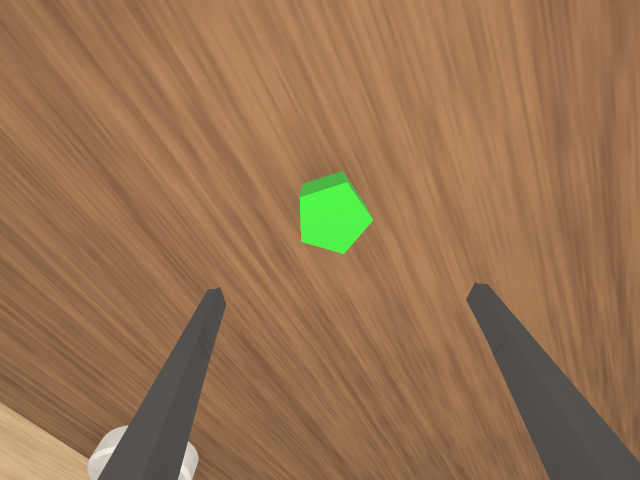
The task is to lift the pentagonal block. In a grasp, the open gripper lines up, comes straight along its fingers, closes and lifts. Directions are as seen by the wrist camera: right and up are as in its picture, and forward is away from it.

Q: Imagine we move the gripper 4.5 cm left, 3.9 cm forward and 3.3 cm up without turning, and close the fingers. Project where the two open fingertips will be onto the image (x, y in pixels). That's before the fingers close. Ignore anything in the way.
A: (166, 220) and (348, 216)

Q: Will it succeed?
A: No
